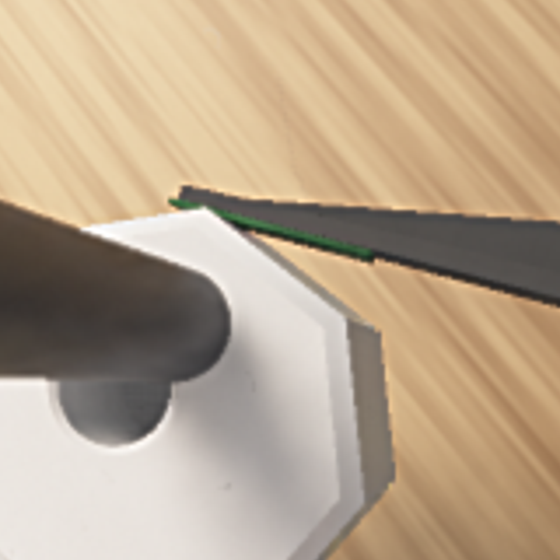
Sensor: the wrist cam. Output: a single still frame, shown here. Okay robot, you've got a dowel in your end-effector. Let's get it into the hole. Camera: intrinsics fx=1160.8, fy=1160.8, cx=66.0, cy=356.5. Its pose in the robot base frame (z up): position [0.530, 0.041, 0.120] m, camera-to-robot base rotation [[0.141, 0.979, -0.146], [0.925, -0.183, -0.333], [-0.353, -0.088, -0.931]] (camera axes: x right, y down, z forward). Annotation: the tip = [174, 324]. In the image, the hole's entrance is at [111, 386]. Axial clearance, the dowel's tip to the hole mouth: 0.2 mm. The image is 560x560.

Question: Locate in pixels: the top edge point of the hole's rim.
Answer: [115, 326]
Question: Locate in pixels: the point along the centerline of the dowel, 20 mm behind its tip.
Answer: [117, 314]
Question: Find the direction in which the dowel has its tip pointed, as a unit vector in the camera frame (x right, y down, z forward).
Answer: [0.37, 0.03, 0.93]
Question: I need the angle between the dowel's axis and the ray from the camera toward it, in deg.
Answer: 17
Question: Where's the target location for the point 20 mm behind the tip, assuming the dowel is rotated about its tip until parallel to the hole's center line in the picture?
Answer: [117, 314]
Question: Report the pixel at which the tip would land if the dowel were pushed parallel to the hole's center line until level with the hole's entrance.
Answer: [174, 324]
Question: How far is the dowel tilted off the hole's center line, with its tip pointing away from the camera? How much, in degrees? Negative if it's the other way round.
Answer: 0
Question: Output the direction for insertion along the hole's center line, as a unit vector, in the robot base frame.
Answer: [-0.06, 0.03, -1.00]
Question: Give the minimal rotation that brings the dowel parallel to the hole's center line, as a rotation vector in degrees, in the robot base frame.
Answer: [0, 0, 0]
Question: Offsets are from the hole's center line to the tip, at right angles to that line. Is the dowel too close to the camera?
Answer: Yes.
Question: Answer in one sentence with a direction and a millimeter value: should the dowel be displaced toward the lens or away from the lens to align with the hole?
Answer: It should be displaced 7.2 mm away from the lens.
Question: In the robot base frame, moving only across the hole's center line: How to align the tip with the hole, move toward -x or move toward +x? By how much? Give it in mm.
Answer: 5.7 mm +x
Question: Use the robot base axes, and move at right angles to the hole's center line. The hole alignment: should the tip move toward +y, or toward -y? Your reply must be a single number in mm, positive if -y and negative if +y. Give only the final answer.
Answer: +8.9
